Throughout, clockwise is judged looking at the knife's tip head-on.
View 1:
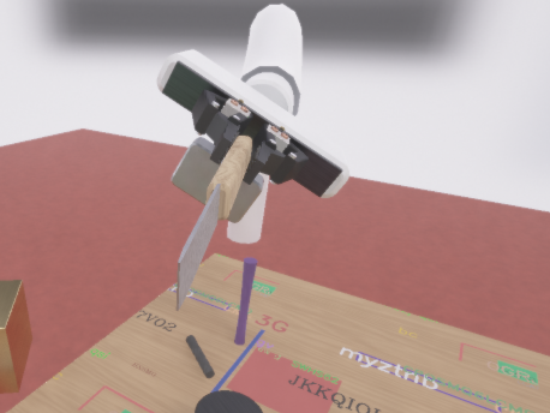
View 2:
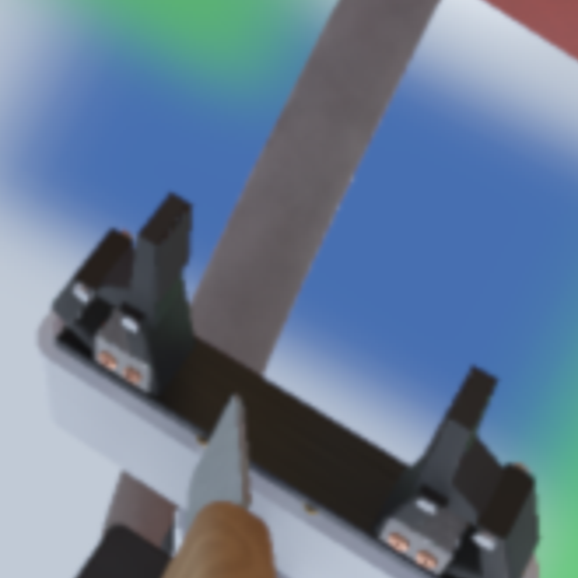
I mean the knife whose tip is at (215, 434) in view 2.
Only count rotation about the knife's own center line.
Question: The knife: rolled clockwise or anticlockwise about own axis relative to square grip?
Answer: anticlockwise

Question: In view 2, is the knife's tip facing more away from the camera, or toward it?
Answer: away
